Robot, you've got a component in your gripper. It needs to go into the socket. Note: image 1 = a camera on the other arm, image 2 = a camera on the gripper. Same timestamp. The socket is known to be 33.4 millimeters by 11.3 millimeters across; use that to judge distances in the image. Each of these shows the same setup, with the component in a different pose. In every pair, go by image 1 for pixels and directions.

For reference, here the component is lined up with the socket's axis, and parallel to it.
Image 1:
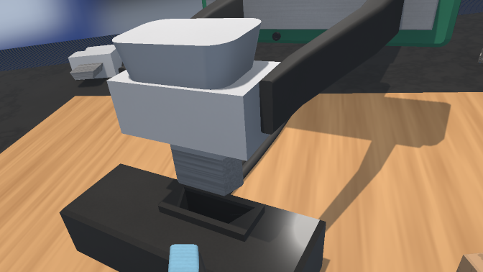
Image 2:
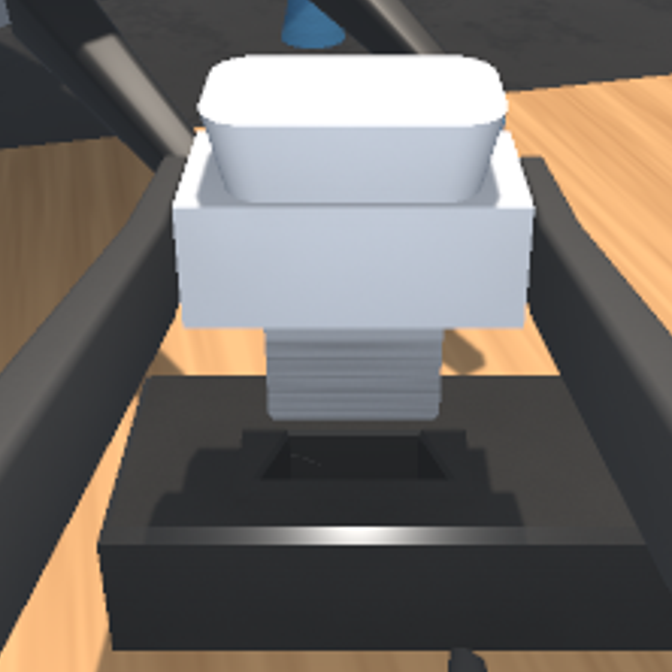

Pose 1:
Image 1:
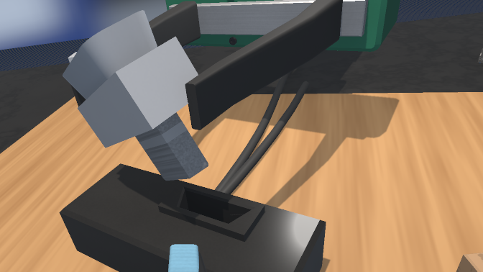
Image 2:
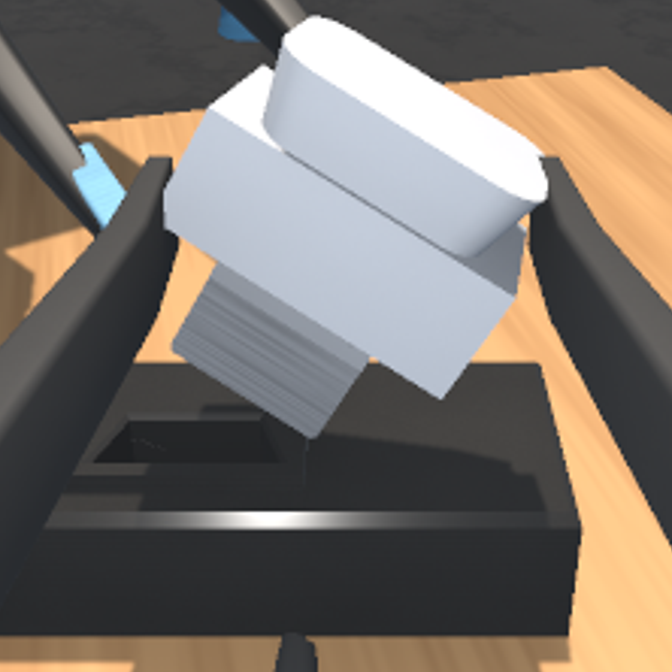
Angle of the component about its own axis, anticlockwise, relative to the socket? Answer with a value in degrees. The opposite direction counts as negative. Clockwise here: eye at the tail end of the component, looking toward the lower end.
-14
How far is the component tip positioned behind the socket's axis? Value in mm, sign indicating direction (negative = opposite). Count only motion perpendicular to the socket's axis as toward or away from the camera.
7
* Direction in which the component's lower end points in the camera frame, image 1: [0.53, 0.81, 0.24]

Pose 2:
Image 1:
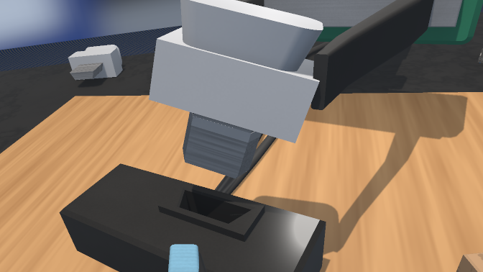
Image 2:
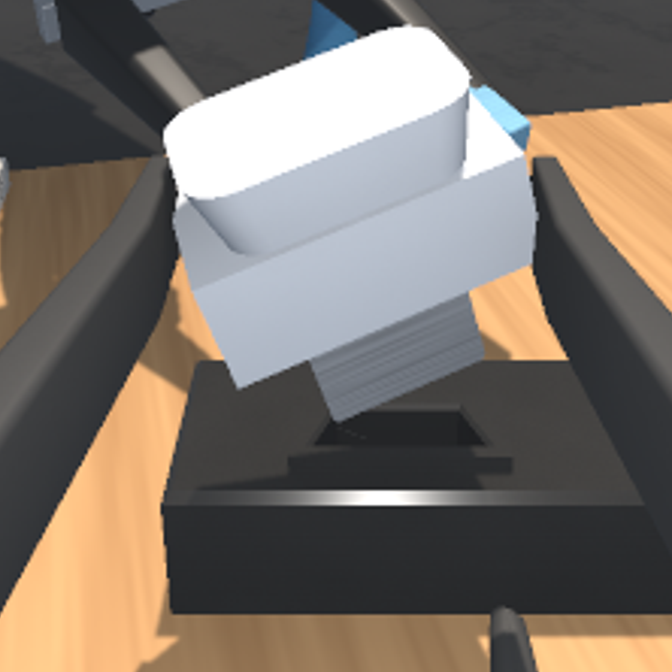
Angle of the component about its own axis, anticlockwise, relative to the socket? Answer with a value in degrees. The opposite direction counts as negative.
16
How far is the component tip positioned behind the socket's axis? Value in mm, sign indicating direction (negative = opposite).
6
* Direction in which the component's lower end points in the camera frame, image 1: [-0.18, 0.83, 0.53]
